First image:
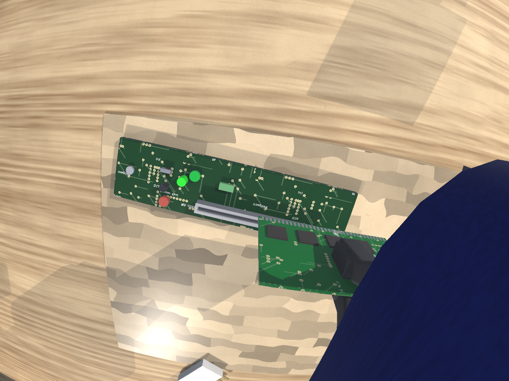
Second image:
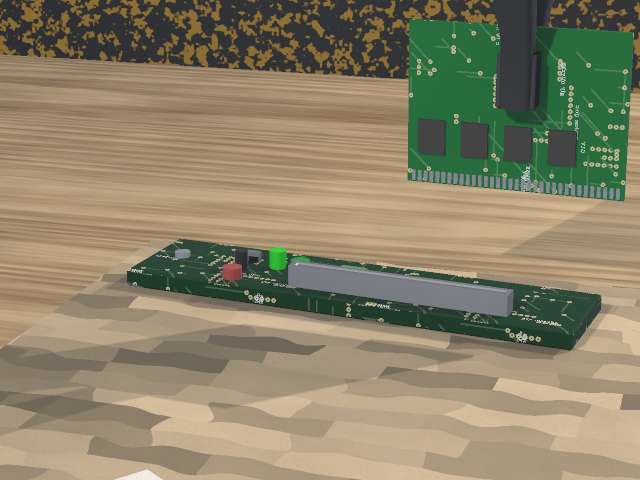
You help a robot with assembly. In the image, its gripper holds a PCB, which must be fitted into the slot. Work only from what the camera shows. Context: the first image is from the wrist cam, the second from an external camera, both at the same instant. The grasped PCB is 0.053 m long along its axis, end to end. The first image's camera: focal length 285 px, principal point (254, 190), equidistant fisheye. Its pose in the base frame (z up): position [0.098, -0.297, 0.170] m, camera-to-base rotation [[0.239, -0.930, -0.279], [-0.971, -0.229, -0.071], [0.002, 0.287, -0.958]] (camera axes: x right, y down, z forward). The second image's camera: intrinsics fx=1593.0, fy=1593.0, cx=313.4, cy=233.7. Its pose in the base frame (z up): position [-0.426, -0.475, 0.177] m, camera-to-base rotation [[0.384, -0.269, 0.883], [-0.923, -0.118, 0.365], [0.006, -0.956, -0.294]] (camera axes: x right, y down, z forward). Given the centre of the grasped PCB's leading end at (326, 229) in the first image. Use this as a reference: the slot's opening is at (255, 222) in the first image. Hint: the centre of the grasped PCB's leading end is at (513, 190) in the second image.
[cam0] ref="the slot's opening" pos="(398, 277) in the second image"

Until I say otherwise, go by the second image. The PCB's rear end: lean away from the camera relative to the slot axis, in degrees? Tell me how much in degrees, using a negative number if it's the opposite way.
-2

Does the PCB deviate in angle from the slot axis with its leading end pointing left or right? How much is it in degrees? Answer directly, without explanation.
1° right

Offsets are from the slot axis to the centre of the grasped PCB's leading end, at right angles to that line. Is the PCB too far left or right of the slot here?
right

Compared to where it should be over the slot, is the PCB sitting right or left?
right

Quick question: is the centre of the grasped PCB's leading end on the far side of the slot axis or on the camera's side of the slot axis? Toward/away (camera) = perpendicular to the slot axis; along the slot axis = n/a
Far side

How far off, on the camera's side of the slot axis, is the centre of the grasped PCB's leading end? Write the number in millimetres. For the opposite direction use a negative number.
-6

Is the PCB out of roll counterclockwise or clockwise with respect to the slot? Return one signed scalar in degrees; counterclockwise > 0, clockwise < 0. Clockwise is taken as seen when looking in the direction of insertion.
2

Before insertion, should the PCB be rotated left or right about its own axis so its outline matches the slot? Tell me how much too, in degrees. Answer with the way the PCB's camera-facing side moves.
2° left

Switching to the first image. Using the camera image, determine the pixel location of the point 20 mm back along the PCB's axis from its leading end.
(335, 249)

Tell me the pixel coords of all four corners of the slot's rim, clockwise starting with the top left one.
(199, 207), (310, 232), (309, 235), (199, 210)

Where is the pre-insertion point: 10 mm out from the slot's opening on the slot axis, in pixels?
(255, 228)

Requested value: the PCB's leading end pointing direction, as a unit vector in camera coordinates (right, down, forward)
[0.01, -0.32, 0.95]

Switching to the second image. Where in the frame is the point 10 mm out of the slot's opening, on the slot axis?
(399, 247)

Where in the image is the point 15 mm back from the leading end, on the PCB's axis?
(515, 144)

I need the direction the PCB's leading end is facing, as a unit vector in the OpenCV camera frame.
[0.01, 0.95, 0.32]

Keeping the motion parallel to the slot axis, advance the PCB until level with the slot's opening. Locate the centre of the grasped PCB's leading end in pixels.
(510, 275)

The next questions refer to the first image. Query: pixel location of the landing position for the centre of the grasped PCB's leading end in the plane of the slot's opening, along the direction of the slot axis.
(314, 209)

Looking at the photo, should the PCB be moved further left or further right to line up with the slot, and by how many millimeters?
Further left, 36 mm

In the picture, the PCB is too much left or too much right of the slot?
Too much right
